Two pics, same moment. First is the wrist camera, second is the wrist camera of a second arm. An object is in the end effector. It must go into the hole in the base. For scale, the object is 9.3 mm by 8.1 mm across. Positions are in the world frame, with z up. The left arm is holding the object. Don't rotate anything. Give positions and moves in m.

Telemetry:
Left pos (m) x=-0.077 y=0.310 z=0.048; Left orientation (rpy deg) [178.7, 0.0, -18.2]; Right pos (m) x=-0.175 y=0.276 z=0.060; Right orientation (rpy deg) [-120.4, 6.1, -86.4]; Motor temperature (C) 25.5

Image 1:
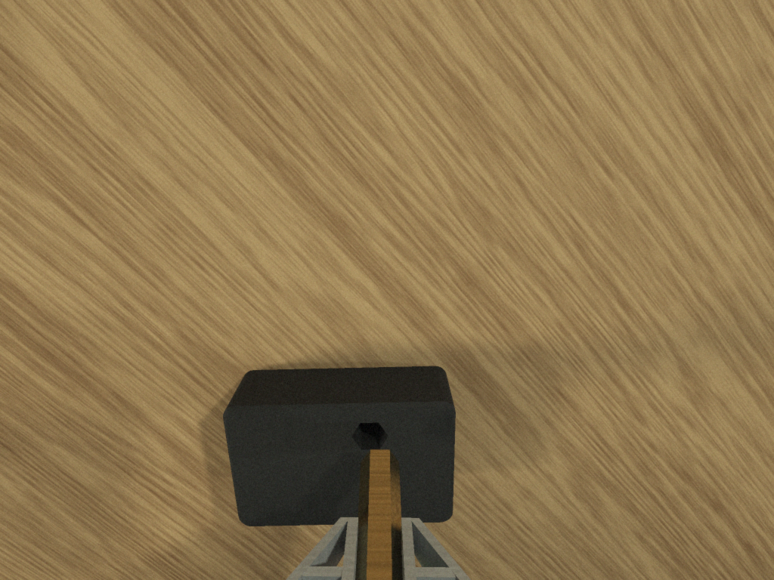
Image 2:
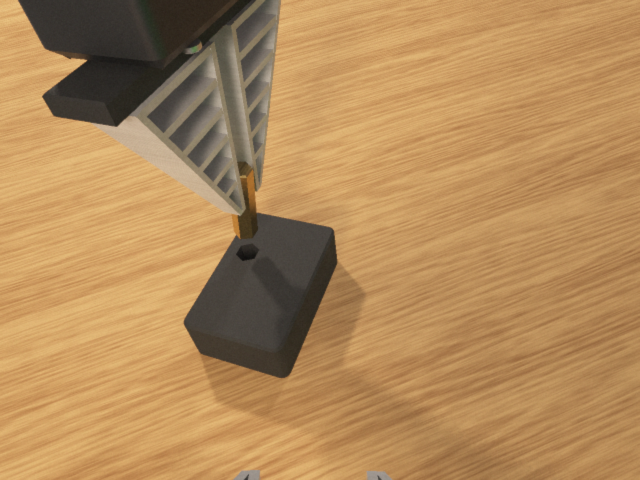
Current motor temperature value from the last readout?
25.5 C
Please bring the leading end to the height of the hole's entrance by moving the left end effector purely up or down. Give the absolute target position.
x=-0.077 y=0.310 z=0.039
